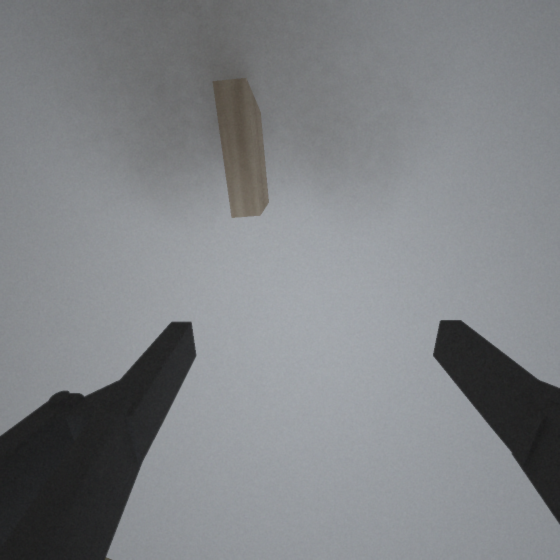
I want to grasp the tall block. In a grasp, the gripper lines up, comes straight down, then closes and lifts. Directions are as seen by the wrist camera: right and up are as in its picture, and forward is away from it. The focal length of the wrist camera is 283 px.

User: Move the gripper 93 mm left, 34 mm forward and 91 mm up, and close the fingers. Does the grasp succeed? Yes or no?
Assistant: No
